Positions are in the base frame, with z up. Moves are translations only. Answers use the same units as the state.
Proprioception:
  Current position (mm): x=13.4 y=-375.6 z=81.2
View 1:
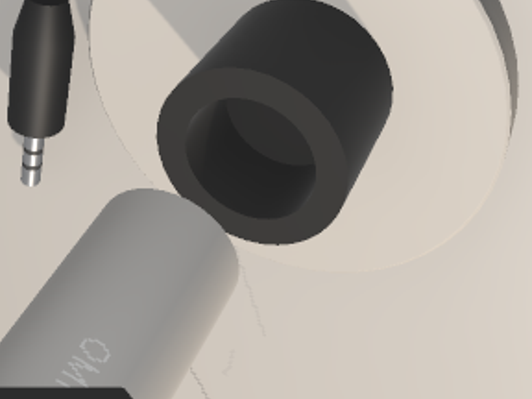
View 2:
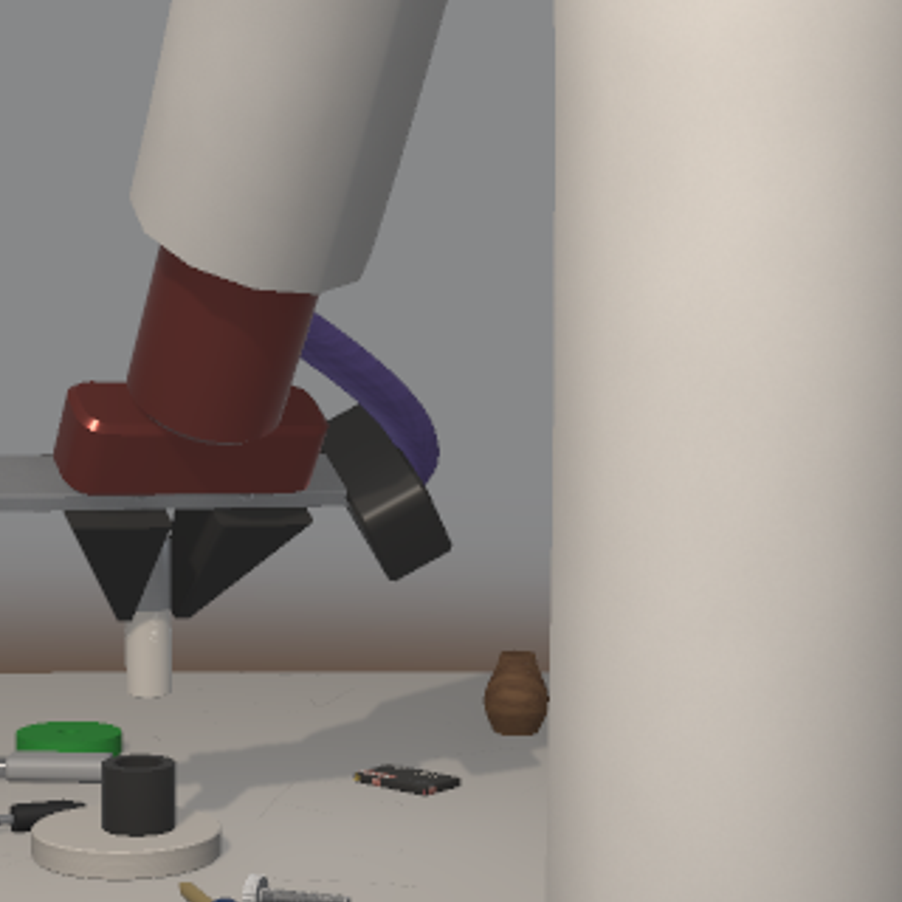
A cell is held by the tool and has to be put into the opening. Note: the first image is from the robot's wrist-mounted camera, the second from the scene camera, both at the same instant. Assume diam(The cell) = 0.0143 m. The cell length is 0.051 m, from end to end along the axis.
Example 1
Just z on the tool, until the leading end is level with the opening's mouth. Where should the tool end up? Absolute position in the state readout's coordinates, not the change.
x=13.4 y=-375.6 z=58.9
